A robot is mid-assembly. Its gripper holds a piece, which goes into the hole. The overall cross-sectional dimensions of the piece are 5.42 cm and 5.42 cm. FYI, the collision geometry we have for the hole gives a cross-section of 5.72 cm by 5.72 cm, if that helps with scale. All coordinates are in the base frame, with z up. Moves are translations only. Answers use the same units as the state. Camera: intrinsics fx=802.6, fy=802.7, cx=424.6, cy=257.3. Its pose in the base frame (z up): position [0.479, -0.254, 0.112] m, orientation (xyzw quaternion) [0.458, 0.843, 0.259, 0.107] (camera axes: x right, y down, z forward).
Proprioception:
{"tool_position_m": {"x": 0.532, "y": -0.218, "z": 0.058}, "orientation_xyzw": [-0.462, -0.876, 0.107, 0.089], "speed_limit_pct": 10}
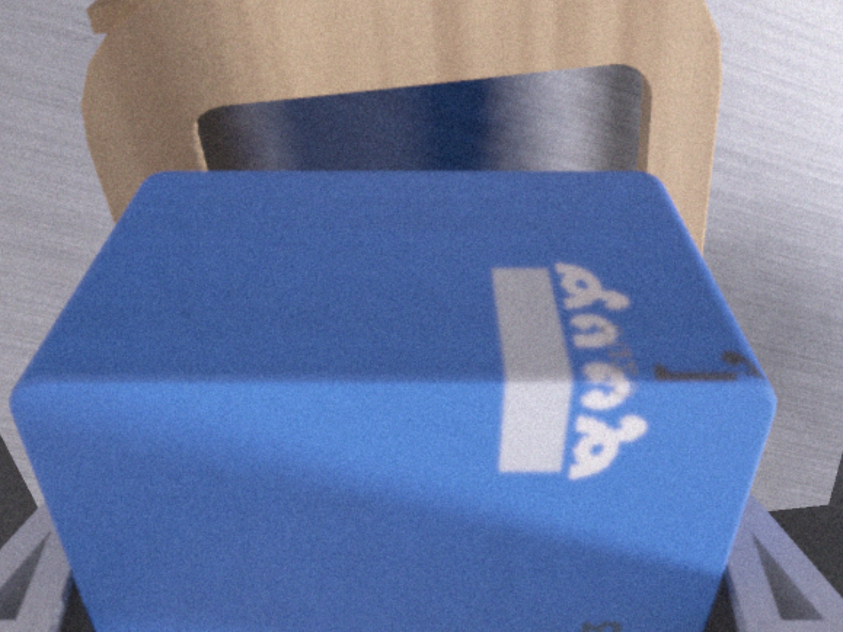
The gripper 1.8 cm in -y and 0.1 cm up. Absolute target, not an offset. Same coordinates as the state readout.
{"x": 0.532, "y": -0.236, "z": 0.059}
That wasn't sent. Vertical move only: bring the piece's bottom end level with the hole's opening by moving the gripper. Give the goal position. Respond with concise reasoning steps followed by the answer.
Now at {"x": 0.532, "y": -0.218, "z": 0.058}
Move by {"x": 0.000, "y": 0.000, "z": -0.019}
x: 0.532 + 0.000 = 0.532
y: -0.218 + 0.000 = -0.218
z: 0.058 - 0.019 = 0.039
So: {"x": 0.532, "y": -0.218, "z": 0.039}
